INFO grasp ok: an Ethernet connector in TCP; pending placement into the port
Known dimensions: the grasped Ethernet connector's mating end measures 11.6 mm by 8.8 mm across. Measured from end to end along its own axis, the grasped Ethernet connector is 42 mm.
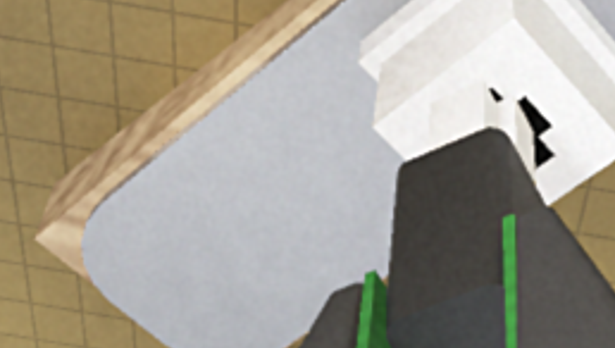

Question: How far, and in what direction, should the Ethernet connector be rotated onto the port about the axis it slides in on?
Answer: 14 degrees counterclockwise

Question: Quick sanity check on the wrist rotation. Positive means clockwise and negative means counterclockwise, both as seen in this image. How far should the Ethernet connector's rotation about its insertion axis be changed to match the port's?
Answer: -14°

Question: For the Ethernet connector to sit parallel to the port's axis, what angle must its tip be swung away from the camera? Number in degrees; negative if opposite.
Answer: 0

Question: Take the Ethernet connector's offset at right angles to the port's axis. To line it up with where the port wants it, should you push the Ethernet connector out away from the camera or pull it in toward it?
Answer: Push out
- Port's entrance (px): (501, 138)
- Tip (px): (479, 131)
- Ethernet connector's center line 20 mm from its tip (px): (479, 229)
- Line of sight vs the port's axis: 30°
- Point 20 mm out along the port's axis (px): (505, 234)
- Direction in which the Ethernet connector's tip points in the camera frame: [0.00, -0.62, 0.78]
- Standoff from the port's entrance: 3.7 mm
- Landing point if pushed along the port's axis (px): (479, 115)
